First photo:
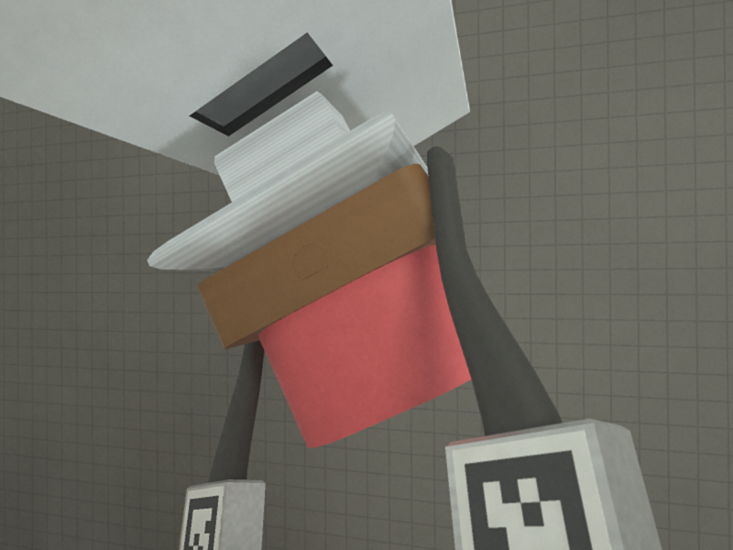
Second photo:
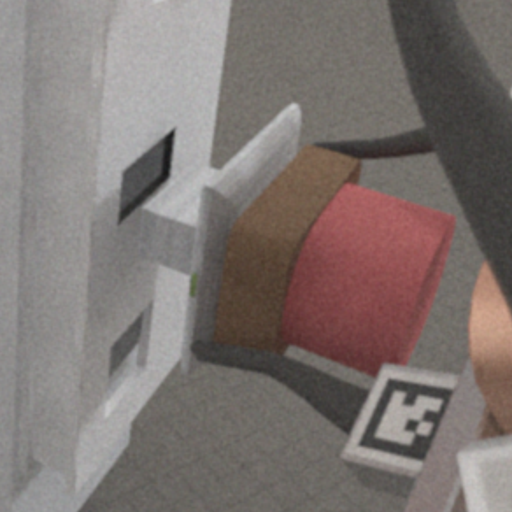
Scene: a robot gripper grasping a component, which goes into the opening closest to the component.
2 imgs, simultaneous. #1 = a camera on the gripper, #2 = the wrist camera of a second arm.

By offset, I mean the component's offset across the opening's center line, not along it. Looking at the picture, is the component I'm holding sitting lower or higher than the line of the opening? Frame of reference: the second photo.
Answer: lower
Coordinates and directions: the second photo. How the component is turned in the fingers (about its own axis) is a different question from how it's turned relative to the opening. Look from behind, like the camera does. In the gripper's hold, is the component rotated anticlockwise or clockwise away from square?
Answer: It's rotated clockwise by 27 degrees.
